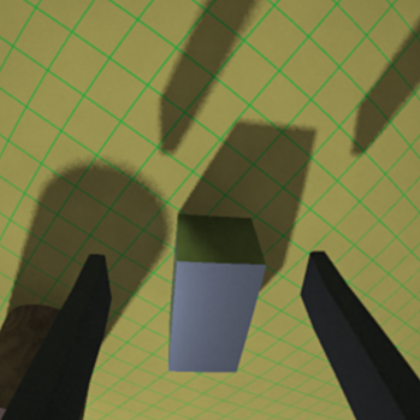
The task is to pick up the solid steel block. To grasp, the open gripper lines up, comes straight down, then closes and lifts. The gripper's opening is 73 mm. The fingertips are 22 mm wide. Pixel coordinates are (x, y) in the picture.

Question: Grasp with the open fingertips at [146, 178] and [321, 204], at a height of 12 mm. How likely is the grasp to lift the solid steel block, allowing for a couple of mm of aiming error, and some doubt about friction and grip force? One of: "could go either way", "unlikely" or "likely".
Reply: unlikely
